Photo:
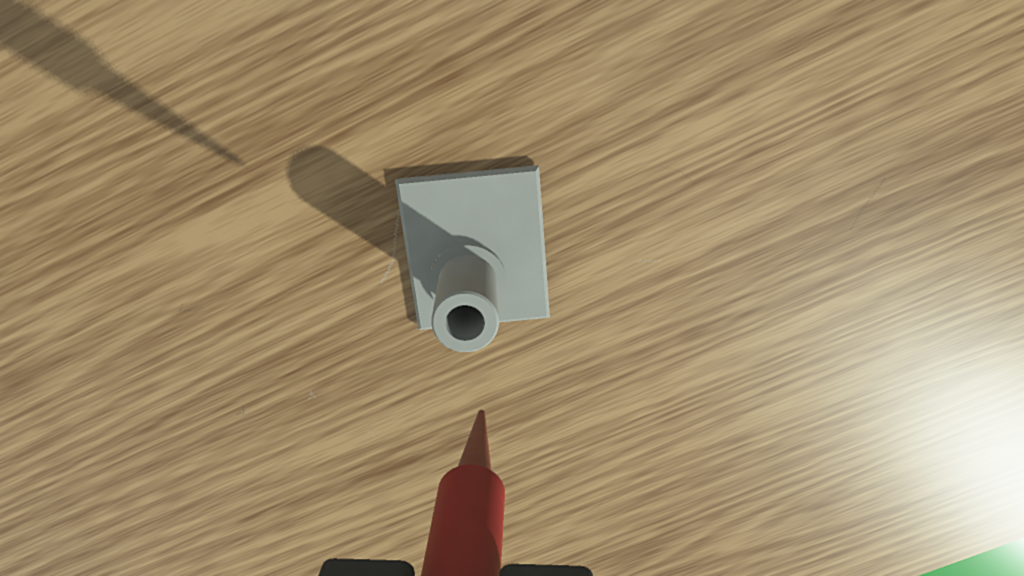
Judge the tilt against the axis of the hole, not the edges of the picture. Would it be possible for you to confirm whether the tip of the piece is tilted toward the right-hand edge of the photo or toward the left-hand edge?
It is tilted toward the right-hand edge.
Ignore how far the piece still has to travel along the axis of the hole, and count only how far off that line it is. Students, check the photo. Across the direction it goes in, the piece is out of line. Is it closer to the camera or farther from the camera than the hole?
Farther
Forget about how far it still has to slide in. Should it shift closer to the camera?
Yes
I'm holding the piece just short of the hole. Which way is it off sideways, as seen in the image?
Right.
